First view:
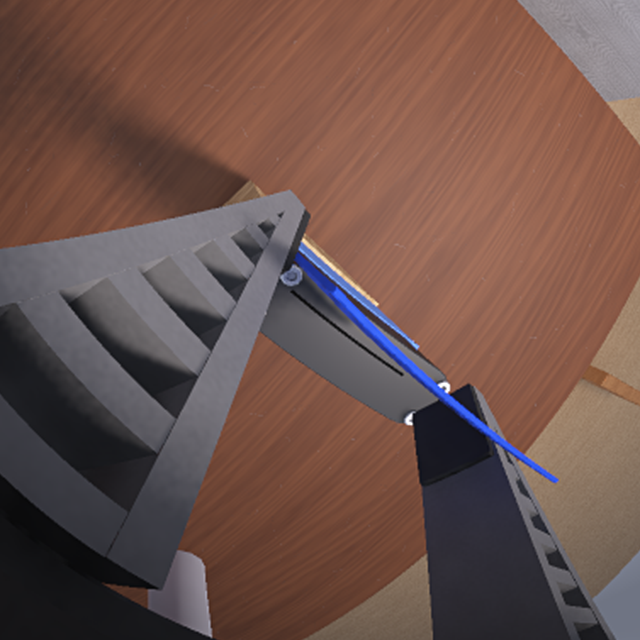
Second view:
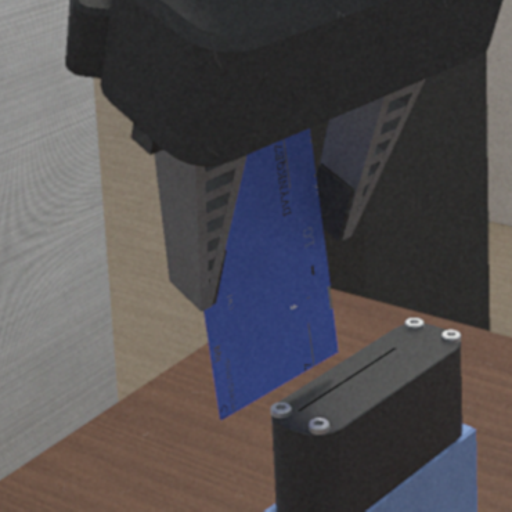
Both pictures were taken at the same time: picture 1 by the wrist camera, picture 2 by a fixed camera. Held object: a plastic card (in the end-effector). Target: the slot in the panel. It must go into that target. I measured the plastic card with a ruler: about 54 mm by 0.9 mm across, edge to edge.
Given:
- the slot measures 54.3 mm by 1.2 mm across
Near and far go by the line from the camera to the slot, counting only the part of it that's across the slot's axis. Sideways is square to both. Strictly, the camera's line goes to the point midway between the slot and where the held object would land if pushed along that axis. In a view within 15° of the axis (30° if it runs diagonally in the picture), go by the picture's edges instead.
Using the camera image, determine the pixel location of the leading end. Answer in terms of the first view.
(316, 282)
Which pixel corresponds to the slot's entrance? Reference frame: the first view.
(350, 338)
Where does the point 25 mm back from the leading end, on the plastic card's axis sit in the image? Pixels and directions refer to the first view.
(338, 304)
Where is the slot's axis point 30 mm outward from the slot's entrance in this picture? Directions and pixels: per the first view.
(383, 380)
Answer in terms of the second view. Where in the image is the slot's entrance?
(348, 378)
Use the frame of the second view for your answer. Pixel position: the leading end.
(281, 385)
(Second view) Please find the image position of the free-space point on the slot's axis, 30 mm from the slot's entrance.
(345, 297)
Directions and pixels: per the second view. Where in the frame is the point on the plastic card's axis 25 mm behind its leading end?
(271, 316)
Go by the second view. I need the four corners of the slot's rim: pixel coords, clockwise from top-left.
(298, 409), (392, 348), (395, 349), (301, 410)
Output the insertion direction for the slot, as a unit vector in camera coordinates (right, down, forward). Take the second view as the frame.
[0.06, 0.98, 0.22]
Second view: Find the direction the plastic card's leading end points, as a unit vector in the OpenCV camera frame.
[0.14, 0.97, 0.21]
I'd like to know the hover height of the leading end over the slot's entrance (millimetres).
6
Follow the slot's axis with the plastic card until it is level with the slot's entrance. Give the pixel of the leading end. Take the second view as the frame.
(282, 401)
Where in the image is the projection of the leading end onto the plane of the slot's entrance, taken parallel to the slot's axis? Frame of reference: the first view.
(312, 276)
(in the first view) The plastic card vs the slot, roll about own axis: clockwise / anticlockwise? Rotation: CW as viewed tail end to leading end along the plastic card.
clockwise
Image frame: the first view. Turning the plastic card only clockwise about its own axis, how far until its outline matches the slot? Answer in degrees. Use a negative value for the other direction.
-6
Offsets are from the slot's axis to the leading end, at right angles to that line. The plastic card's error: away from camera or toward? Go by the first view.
Toward the camera.
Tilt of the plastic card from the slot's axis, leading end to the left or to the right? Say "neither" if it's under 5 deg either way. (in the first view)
neither
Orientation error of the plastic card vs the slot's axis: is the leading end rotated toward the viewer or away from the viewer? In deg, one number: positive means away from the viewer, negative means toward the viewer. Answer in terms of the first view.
4
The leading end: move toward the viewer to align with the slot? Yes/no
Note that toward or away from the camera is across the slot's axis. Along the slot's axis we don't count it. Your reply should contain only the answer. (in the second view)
no
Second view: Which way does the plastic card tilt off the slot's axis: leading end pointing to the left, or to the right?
right
